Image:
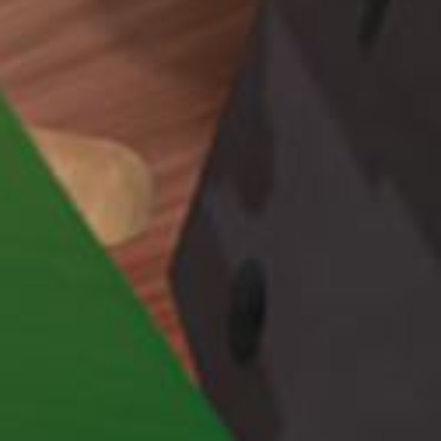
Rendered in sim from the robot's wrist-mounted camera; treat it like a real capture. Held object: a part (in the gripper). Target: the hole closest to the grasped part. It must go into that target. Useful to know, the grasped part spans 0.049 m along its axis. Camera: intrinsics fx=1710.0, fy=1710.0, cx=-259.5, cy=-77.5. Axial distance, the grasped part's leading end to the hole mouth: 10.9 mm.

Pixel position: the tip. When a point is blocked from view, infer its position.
(150, 201)

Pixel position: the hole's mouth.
(246, 310)

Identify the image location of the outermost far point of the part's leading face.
(142, 200)

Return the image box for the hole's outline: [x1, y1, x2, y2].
[226, 257, 266, 365]

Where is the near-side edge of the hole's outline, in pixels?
(265, 315)

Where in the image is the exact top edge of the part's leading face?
(153, 177)

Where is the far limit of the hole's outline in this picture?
(227, 306)

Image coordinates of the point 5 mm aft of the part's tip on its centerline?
(91, 191)

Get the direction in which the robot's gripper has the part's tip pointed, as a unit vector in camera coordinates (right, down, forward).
[0.98, 0.18, 0.08]

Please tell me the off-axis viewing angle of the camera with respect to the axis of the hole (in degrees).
70°

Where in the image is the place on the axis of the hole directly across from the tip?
(121, 290)

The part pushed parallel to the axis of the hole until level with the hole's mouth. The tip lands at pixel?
(278, 223)

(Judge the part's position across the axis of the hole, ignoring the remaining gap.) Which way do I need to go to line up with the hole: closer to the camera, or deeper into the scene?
Deeper into the scene.

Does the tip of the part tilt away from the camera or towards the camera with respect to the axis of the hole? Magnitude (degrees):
Away, 3°
